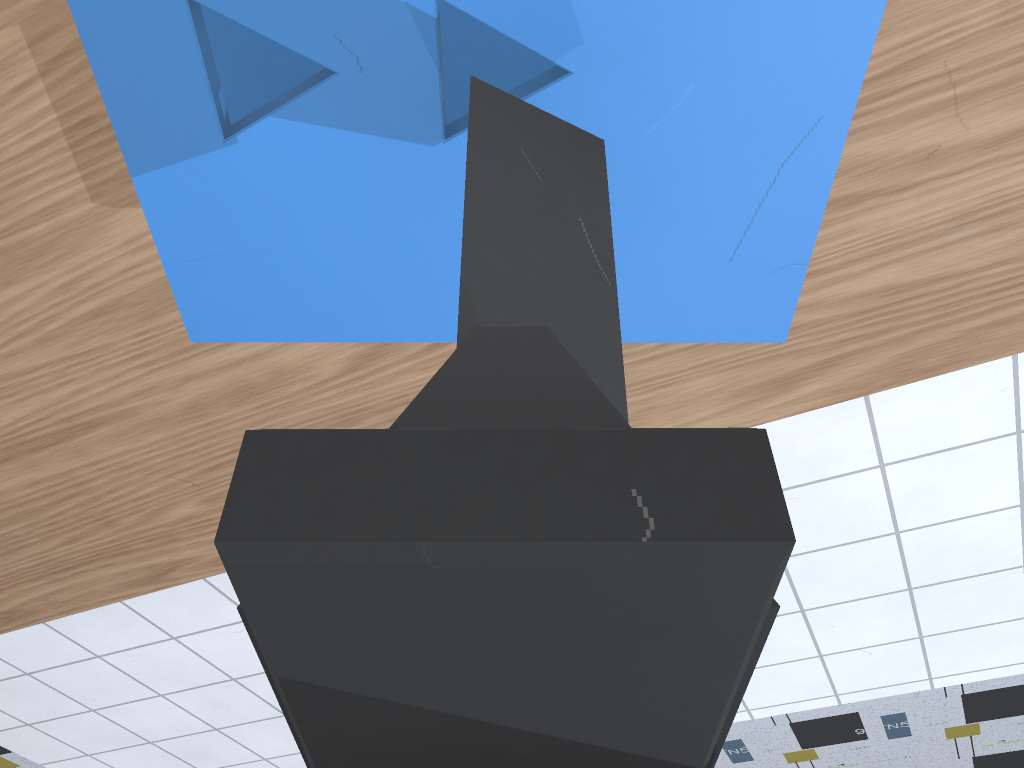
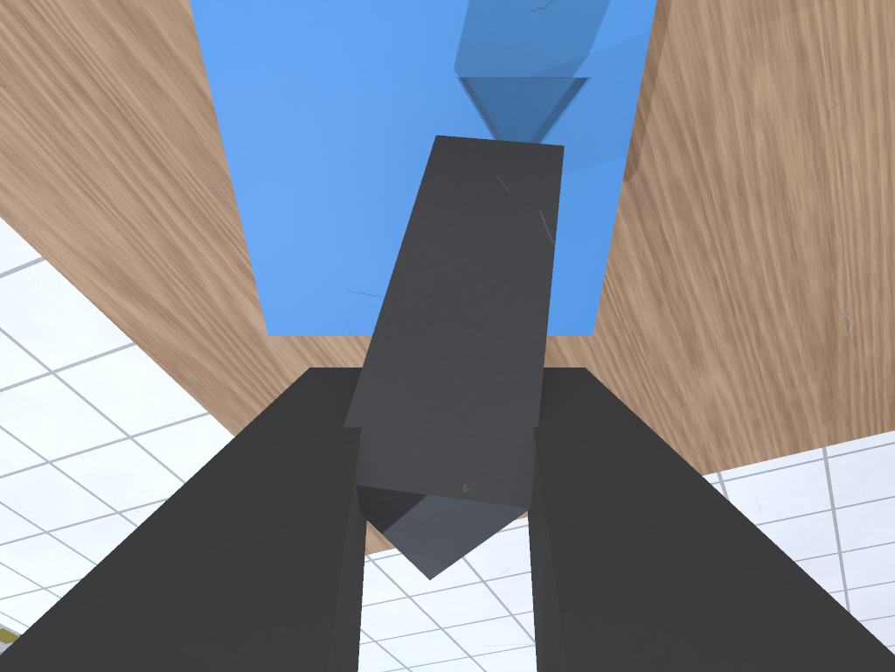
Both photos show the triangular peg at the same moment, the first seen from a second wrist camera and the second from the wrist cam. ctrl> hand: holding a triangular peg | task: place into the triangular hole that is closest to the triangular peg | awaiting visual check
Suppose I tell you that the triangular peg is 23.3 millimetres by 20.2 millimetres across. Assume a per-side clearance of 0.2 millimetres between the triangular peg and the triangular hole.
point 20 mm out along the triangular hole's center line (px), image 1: (479, 138)

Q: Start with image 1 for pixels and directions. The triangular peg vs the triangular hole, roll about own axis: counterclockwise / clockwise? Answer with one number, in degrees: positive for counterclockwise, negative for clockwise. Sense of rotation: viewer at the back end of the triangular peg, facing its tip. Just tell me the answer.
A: 0
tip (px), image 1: (517, 140)

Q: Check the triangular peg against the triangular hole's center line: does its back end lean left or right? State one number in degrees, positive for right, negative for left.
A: 0

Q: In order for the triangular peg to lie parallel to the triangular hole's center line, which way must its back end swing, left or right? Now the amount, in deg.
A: 0°

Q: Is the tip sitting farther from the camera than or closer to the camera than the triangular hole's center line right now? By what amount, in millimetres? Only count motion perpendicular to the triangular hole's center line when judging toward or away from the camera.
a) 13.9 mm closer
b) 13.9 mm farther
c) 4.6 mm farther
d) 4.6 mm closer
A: c

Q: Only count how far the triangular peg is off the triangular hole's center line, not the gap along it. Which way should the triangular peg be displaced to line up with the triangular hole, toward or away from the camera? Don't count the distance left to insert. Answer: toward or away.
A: toward

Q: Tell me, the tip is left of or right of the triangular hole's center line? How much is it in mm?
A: right, 5.6 mm

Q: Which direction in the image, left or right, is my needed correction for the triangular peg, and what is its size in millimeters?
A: Left, 5.6 mm
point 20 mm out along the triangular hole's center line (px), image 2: (529, 170)
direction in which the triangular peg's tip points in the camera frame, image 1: [0.00, -0.81, 0.58]
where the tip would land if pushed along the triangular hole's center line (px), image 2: (495, 137)
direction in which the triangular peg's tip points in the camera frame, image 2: [0.16, -0.70, 0.69]

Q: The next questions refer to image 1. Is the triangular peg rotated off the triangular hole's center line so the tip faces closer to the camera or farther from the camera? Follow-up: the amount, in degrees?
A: closer, 9°

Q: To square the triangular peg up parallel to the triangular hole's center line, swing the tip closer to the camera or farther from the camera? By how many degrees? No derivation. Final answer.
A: farther, 9°
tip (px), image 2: (497, 172)
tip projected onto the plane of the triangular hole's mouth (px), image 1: (517, 101)
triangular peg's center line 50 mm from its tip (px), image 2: (459, 368)
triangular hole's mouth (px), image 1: (483, 73)
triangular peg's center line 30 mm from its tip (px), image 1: (517, 285)
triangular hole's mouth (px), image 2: (521, 112)
